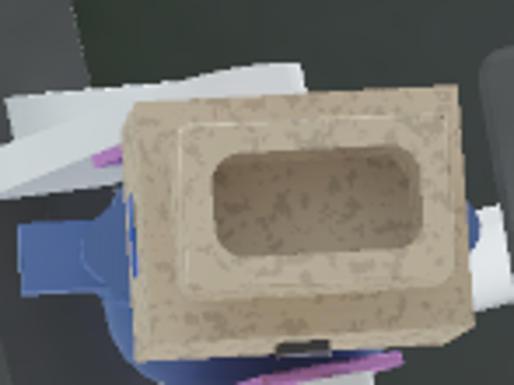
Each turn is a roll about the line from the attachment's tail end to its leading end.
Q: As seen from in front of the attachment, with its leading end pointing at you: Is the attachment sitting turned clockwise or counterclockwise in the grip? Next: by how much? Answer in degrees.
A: 9° clockwise

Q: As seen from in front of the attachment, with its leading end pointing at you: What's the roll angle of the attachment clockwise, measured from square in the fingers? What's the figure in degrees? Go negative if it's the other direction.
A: 9

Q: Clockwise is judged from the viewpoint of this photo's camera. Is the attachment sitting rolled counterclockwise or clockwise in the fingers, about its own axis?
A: Clockwise

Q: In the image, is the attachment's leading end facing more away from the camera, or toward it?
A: Toward

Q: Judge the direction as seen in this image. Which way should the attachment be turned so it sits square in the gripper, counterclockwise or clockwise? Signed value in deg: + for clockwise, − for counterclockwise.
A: -9
